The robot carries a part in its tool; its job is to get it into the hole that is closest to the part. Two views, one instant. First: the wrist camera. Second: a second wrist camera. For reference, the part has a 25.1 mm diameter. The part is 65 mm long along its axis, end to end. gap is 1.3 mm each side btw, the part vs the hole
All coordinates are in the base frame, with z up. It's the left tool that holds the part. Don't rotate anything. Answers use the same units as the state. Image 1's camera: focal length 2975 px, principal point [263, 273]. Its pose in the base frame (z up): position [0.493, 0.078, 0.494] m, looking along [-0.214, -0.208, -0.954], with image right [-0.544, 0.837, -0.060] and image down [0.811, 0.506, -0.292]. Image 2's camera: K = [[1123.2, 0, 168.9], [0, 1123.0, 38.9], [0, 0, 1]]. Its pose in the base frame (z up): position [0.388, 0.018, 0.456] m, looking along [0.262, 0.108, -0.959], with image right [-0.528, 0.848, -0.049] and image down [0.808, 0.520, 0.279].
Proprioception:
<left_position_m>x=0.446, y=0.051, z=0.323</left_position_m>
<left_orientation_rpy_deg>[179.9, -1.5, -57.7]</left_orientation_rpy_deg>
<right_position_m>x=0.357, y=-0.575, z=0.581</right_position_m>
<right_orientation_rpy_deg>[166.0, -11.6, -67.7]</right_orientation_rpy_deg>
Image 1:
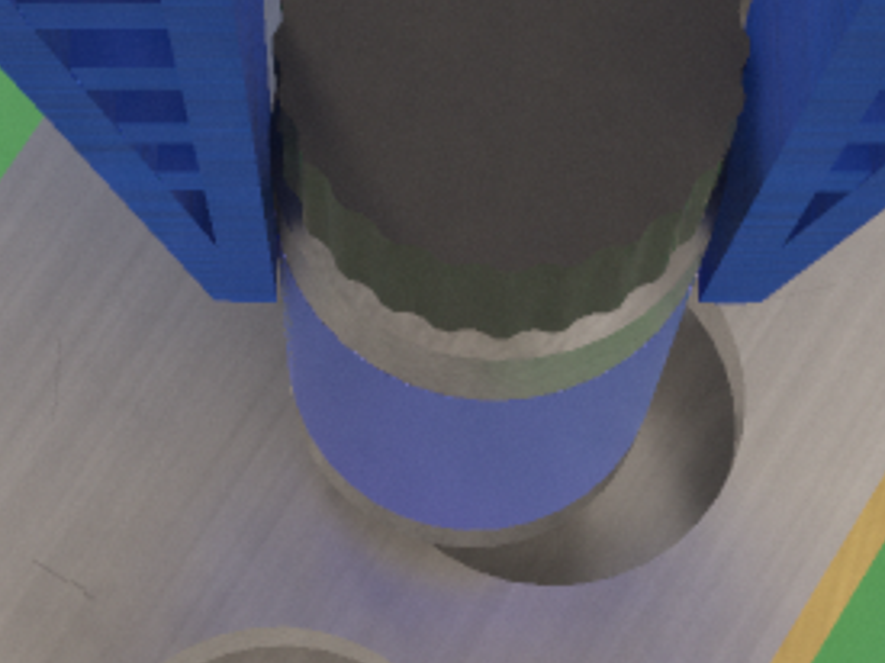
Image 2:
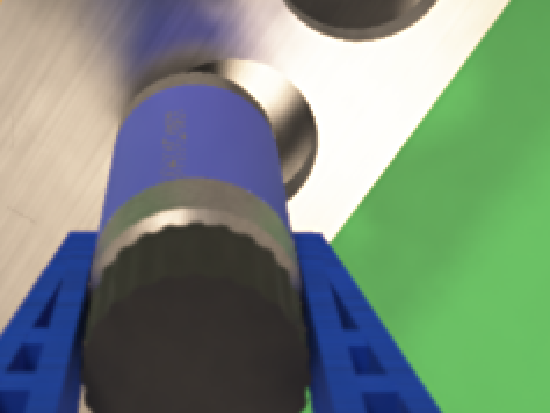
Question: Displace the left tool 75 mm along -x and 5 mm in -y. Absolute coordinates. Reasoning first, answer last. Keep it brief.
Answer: Now at x=0.446, y=0.051, z=0.323
Move by x=-0.075, y=-0.005, z=0.000
x: 0.446 - 0.075 = 0.371
y: 0.051 - 0.005 = 0.046
z: 0.323 + 0.000 = 0.323
Final answer: x=0.371, y=0.046, z=0.323

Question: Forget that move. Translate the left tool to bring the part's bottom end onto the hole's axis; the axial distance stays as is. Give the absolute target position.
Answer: x=0.443, y=0.056, z=0.323
